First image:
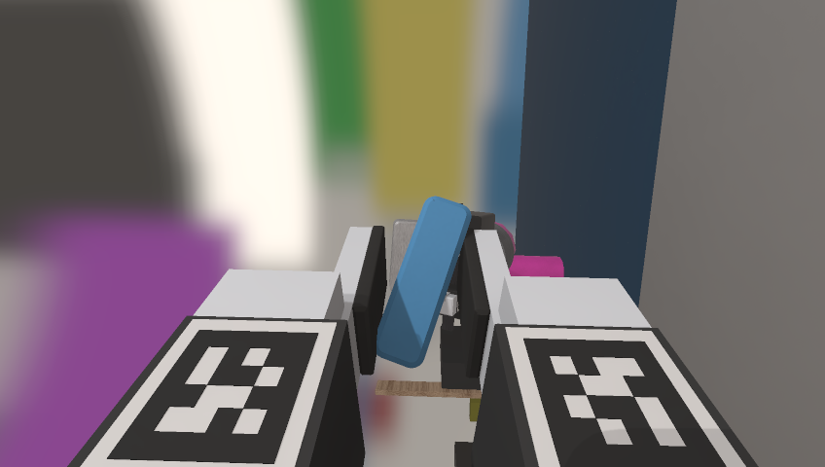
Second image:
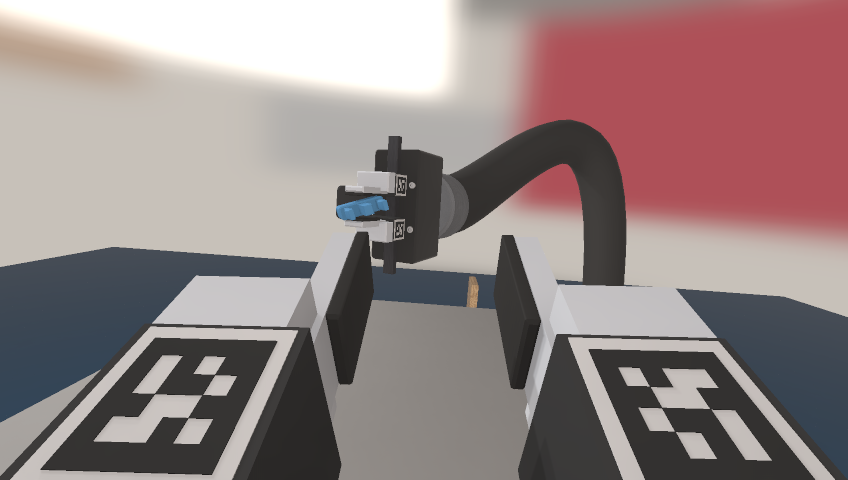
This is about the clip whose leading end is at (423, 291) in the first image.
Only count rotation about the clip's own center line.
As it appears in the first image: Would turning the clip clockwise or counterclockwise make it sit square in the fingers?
counterclockwise
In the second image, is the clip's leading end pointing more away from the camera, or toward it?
toward
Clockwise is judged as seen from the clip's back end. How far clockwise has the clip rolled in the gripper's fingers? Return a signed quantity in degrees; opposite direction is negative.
18
